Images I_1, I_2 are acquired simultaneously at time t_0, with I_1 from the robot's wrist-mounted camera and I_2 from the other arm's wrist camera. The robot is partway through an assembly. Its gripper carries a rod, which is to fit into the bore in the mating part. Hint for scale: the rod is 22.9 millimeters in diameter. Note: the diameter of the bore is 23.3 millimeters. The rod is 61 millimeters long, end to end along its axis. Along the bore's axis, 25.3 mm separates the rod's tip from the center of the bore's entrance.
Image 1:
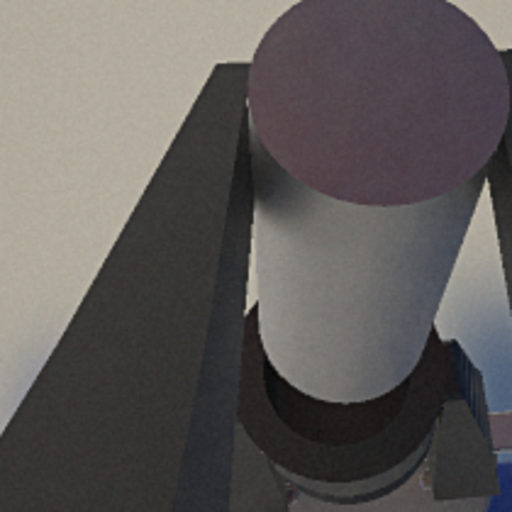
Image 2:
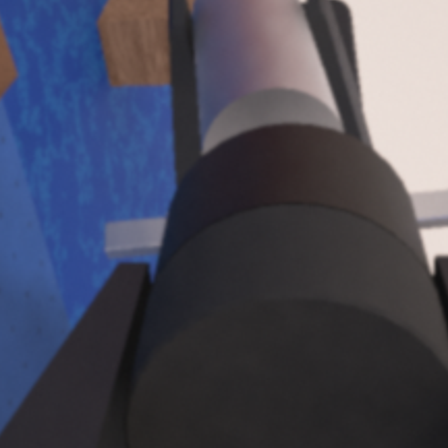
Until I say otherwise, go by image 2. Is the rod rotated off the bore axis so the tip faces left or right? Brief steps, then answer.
Tip at (274, 155)
50 mm back along its center line: (250, 35)
If it were straight, that would be at (275, 56)
The difference has a component of 24.7 px left
At about 4.96 px/mm, that's 24.7 / 4.96 = 5.0 mm
Its tail end leans asin(5.0 / 50) = 6° that way, so its tip points right
Final answer: right
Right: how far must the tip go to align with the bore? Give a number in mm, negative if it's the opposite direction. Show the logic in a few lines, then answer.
Tip at (274, 155), bore at (290, 241)
Gap along the axis ≈ 25.3 mm
Pushed straight in, it lands at (274, 230)
Its miss has a component of 16.1 px left
Scale that way ≈ 7.38 px/mm
Offset = 16.1 / 7.38 = 2.2 mm
Final answer: 2.2
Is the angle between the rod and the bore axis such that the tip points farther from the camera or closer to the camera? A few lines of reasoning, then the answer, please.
Tip at (274, 155)
50 mm back along its center line: (250, 35)
If it were straight, that would be at (275, 56)
The difference has a component of 21.8 px closer to the camera
At about 4.9 px/mm, that's 21.8 / 4.9 = 4.4 mm
Its tail end leans asin(4.4 / 50) = 5° that way, so its tip points farther from the camera
Final answer: farther
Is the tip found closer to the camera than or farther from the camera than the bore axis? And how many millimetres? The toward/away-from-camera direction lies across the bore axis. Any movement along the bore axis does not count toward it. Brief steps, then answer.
Tip at (274, 155), bore at (290, 241)
Gap along the axis ≈ 25.3 mm
Pushed straight in, it lands at (274, 230)
Its miss has a component of 10.8 px closer to the camera
Scale that way ≈ 6.48 px/mm
Offset = 10.8 / 6.48 = 1.7 mm
Final answer: 1.7 mm closer
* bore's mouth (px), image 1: (336, 369)
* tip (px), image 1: (343, 319)
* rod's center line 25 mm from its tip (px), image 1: (353, 248)
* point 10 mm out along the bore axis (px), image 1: (333, 356)
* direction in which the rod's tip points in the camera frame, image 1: [0.00, 0.47, 0.88]
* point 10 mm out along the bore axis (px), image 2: (289, 208)
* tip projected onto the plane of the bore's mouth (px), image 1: (349, 357)
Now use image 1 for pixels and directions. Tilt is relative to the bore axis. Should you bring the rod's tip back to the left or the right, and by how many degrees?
The right, 5°
